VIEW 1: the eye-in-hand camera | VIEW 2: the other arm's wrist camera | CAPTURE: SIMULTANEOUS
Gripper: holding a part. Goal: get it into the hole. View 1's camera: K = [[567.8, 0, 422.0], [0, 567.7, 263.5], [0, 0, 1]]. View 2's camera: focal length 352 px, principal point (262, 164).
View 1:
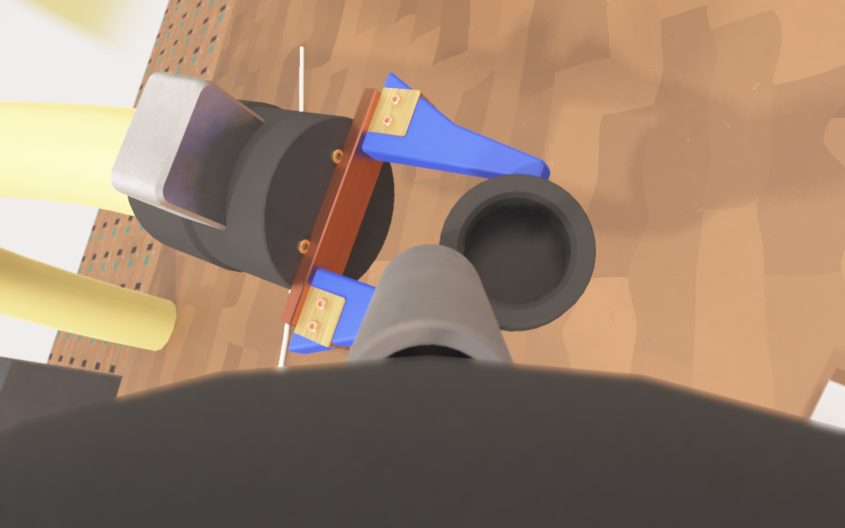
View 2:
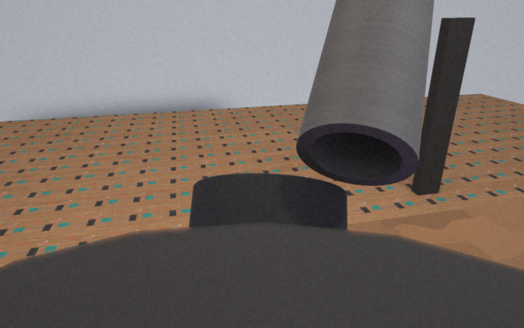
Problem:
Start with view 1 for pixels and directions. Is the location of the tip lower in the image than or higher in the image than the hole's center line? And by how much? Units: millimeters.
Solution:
lower, 12.5 mm
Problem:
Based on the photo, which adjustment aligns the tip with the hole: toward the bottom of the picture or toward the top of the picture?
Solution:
up
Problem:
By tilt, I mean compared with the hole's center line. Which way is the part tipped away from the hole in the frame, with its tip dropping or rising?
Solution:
rising
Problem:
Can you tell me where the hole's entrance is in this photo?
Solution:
(516, 250)
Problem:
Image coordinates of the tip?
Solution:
(429, 296)
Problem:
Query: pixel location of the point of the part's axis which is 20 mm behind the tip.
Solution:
(429, 317)
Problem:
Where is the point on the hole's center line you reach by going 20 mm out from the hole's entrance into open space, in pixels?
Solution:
(521, 241)
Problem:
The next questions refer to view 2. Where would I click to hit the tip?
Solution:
(353, 158)
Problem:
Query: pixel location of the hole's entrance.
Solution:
(269, 192)
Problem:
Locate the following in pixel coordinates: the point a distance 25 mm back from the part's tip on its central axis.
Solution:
(369, 77)
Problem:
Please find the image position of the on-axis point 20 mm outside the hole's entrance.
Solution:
(272, 125)
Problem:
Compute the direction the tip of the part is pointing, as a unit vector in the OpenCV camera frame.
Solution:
[-0.27, 0.86, -0.43]
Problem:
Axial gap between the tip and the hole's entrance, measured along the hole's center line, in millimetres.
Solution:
5.4 mm
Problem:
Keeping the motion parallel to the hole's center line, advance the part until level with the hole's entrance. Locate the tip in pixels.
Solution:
(354, 180)
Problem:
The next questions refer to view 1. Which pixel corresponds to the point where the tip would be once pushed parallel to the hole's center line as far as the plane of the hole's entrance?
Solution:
(431, 296)
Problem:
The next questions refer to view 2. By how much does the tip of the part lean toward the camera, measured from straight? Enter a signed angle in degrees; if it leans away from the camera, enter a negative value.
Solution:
11°
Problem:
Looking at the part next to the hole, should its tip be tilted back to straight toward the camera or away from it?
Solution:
Its tip should be tilted back away from the camera.
